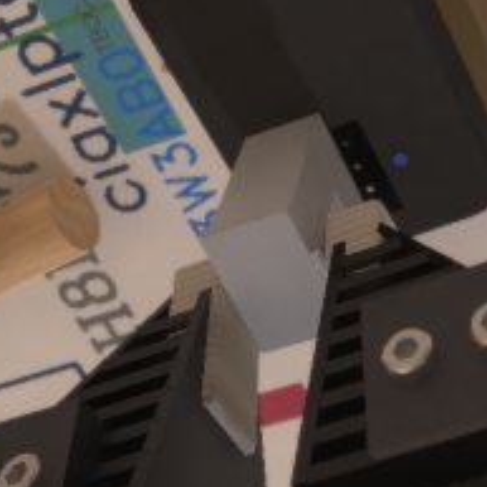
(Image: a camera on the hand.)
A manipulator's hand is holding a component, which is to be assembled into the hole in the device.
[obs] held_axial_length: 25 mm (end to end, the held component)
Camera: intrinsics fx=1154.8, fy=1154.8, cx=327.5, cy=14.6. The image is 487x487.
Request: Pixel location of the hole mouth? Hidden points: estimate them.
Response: (343, 178)

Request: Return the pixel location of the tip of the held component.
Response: (307, 172)

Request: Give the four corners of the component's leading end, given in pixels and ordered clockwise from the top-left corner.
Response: (246, 137), (319, 111), (367, 207), (295, 229)

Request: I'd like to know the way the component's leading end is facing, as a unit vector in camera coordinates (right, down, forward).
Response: [0.14, -0.39, 0.91]

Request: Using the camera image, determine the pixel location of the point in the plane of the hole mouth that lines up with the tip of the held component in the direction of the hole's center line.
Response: (307, 163)

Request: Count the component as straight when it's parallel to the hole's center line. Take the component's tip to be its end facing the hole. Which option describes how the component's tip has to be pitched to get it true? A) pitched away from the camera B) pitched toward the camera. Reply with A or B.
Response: B

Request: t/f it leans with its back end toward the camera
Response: true

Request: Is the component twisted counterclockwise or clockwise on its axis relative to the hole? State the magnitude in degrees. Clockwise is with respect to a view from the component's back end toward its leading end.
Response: 0°

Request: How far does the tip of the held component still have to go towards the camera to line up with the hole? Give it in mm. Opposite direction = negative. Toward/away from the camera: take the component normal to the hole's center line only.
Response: -2

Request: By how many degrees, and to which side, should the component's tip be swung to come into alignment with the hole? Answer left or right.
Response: 6 degrees, left
